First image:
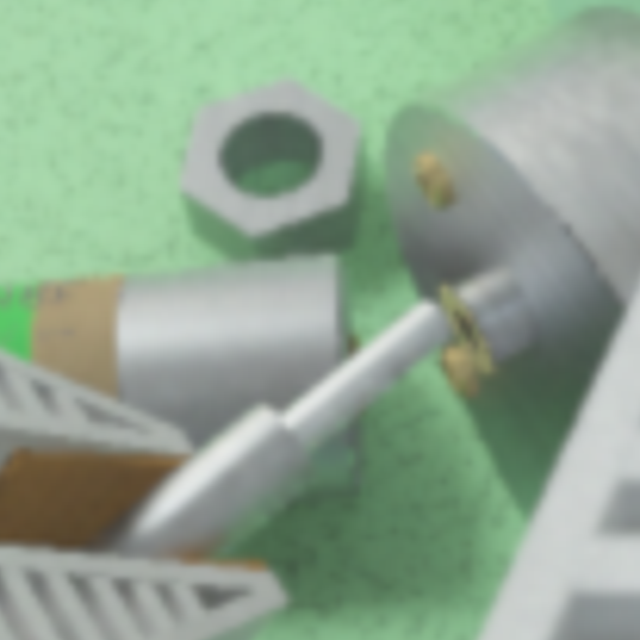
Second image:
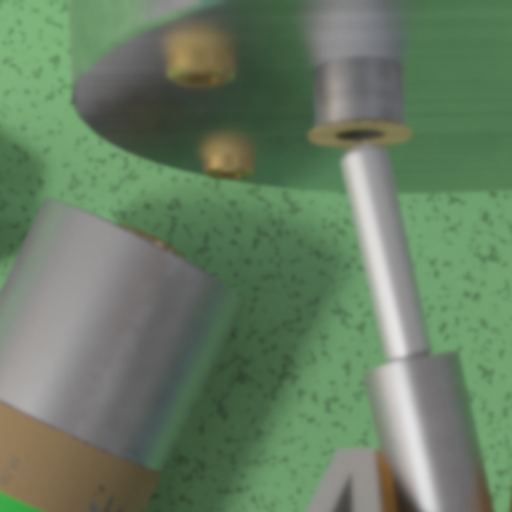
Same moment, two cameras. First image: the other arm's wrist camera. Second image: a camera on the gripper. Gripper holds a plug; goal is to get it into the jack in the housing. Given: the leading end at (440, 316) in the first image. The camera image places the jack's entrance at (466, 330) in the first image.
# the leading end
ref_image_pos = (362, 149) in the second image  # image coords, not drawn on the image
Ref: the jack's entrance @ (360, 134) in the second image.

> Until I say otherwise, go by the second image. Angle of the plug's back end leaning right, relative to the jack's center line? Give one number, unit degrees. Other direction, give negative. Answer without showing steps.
12

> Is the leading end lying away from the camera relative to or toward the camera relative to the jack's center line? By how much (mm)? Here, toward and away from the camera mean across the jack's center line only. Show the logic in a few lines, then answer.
The second image: leading end at (362, 149), jack at (360, 134)
The first image: leading end at (440, 316), jack at (466, 330)
Let g be the gap along the axis, d the offset away from the second image's camera, and s the offset to the right in the second image
s ≈ 0.2 mm
In the second image it looks 1.2 mm out along the axis: 0.97 g + 0.24 d = 1.2
In the first image it looks -2.2 mm across the axis (down is positive): 0.52 d + 0.86 s = -2.2
Solving: g = 2.4 mm, d = -4.6 mm
Answer: toward, 4.6 mm
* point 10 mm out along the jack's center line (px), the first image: (370, 383)
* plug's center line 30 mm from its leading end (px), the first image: (177, 531)
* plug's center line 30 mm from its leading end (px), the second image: (442, 503)
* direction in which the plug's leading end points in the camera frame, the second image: [-0.22, -0.97, -0.02]
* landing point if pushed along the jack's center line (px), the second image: (361, 120)
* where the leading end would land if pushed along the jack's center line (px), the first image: (463, 304)

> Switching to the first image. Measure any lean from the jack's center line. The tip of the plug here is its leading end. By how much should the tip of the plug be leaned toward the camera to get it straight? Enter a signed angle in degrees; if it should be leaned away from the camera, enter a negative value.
6°

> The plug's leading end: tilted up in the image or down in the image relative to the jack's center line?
up
